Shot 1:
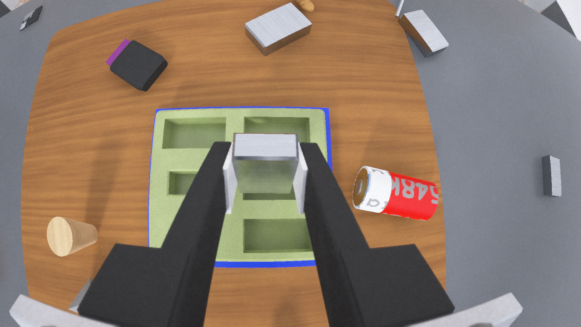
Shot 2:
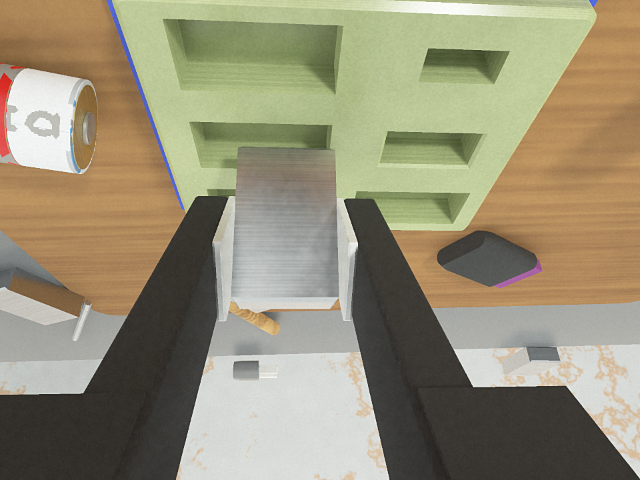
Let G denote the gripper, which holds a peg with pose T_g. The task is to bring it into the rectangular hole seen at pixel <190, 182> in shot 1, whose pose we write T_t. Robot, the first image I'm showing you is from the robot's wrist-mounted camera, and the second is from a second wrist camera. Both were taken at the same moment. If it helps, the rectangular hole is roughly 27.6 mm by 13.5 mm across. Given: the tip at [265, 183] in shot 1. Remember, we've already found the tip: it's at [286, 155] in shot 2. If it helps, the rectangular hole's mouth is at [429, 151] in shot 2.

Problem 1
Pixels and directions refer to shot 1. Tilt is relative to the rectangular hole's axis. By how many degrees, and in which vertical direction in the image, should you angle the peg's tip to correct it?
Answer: 14° up

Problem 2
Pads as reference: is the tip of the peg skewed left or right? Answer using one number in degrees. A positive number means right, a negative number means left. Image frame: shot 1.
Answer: 0

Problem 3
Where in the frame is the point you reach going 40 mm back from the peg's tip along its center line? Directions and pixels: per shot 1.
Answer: [265, 148]

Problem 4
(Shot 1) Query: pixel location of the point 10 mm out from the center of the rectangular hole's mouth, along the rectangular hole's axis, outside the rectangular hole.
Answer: [185, 180]

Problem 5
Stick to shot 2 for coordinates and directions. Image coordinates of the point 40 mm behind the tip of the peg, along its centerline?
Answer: [285, 295]

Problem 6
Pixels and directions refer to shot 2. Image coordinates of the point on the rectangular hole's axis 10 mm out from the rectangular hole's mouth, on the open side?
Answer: [435, 177]

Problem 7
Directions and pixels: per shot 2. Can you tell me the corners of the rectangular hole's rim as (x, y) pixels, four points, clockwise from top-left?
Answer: [388, 133], [483, 136], [467, 167], [379, 165]

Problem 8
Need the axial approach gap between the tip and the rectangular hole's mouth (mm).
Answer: 3 mm

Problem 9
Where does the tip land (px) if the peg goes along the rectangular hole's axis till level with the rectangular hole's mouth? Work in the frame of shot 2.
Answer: [287, 147]

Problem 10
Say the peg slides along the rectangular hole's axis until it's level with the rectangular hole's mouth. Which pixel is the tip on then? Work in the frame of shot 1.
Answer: [265, 183]

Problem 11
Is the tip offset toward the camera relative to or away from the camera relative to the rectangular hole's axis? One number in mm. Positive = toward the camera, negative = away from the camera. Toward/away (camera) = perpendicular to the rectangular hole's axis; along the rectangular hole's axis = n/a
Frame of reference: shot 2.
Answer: 9
